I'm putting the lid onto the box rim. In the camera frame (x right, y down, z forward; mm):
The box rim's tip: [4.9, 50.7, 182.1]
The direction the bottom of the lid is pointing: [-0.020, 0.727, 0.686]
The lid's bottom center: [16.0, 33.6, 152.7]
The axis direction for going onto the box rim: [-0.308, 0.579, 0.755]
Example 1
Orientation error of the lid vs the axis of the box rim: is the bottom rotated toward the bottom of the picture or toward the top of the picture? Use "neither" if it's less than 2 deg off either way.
down

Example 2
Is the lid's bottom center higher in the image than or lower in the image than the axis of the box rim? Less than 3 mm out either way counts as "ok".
lower

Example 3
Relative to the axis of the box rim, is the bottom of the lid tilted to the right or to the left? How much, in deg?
right, 17 deg
